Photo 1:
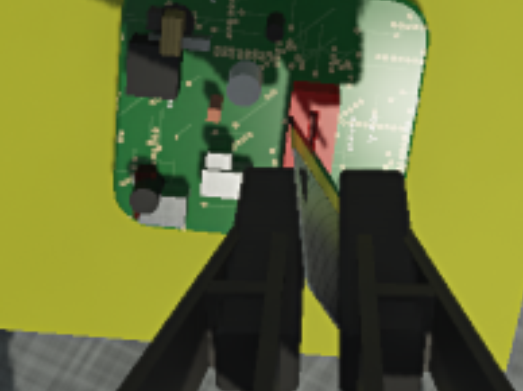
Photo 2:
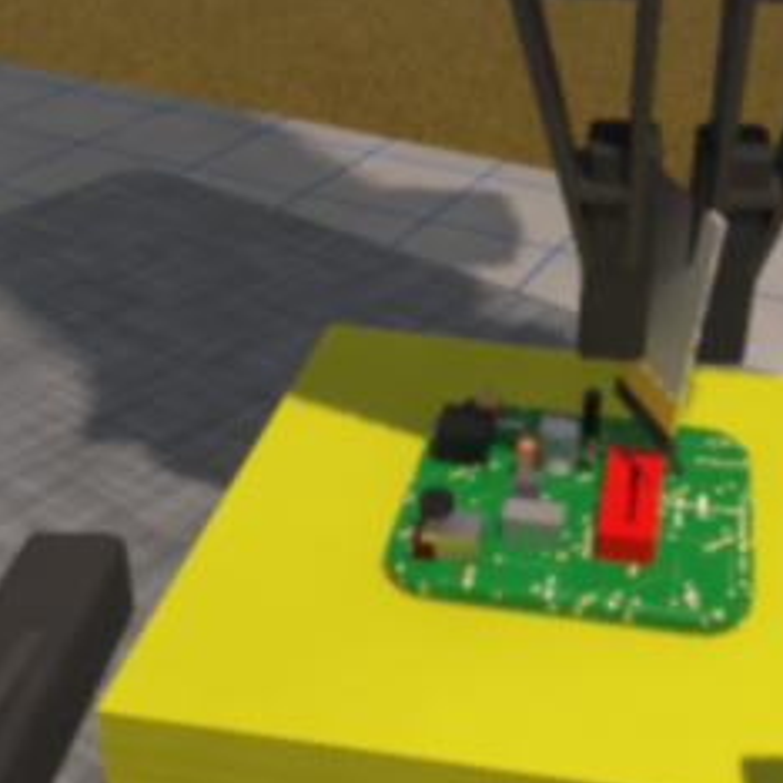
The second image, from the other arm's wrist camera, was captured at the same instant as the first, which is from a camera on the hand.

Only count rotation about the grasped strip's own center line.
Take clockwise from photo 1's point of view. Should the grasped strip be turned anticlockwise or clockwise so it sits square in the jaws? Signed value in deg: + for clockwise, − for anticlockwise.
29
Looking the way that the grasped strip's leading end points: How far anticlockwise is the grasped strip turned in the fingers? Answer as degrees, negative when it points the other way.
29
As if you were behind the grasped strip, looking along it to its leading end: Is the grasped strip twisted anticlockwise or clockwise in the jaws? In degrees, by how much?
29 degrees anticlockwise
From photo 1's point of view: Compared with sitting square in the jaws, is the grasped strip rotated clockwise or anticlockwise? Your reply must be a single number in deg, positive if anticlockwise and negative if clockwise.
29
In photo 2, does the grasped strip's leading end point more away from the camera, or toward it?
Away
